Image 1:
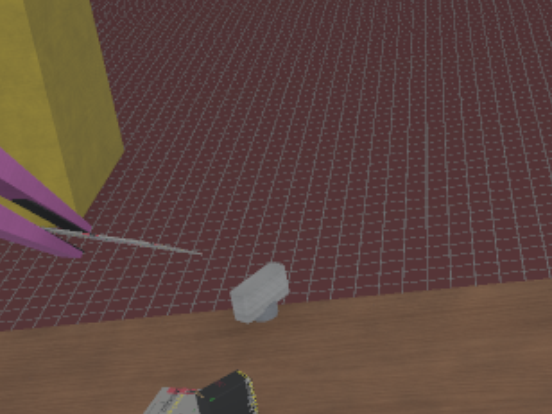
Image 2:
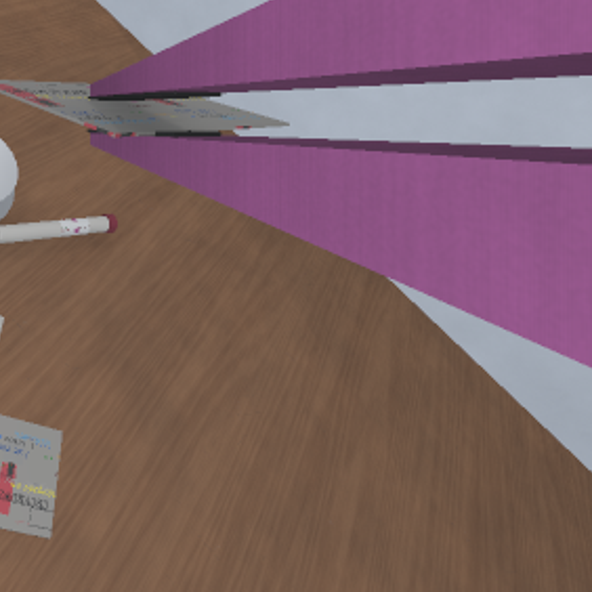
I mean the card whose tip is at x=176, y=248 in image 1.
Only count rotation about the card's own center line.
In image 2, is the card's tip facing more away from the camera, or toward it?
Away
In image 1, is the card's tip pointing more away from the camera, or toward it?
Toward
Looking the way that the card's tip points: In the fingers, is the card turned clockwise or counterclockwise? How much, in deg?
Clockwise, 15 degrees
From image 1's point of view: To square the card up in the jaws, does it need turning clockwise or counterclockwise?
Clockwise
